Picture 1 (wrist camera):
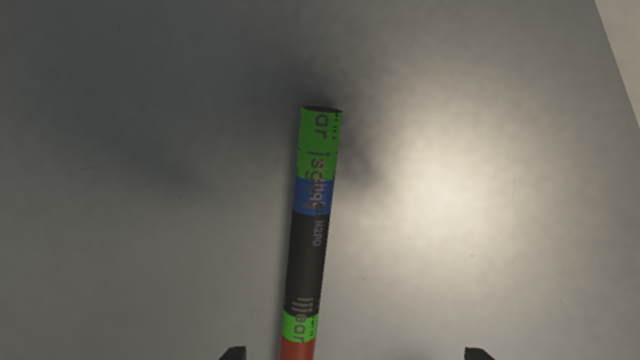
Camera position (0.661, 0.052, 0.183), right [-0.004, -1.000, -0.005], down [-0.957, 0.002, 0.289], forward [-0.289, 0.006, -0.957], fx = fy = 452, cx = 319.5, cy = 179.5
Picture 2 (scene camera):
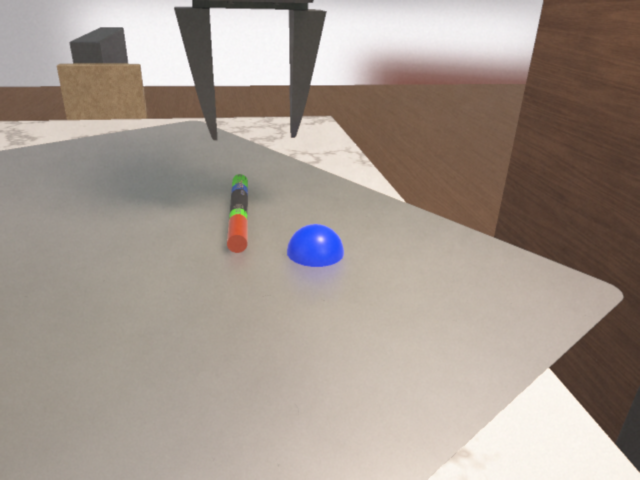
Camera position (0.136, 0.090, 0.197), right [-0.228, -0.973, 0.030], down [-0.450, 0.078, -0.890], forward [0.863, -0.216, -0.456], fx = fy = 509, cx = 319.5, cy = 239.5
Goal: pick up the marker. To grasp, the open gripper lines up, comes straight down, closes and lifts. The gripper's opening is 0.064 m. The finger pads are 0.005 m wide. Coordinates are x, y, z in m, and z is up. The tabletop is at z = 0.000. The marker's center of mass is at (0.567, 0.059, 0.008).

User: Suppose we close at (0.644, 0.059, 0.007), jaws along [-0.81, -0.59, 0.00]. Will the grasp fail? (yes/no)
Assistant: yes
